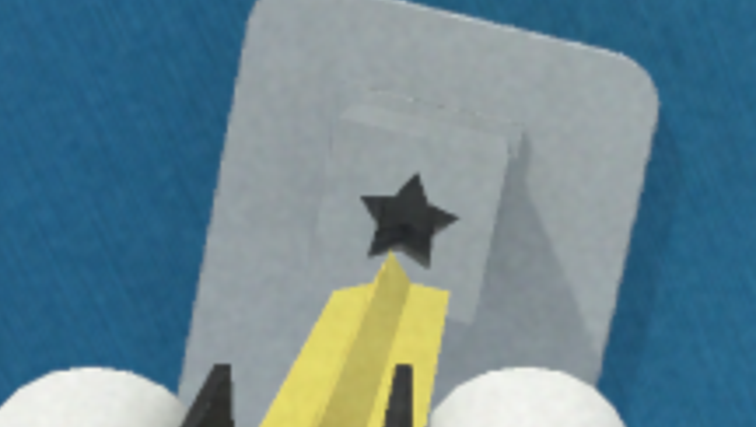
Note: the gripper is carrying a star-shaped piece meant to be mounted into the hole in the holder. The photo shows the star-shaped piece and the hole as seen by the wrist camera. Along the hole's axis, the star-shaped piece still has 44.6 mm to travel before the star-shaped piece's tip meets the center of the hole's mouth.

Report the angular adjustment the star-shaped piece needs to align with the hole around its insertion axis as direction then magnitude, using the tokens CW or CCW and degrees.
CW 12.2
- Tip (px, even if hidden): [392, 308]
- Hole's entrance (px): [406, 222]
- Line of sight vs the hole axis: 7.7 degrees
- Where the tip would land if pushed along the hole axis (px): [408, 243]
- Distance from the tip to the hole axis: 2 mm
